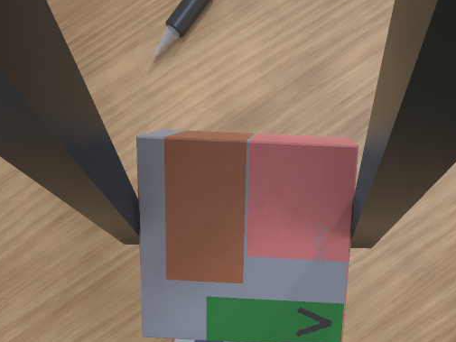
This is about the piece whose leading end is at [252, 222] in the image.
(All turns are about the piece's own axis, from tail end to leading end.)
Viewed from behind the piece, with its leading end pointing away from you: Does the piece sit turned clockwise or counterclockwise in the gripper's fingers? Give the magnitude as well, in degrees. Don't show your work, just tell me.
Clockwise, 2 degrees
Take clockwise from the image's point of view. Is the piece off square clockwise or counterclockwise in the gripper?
Clockwise
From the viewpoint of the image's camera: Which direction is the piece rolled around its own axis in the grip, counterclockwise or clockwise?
Clockwise
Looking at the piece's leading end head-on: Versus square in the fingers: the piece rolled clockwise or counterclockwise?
Counterclockwise
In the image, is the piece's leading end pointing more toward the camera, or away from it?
Away
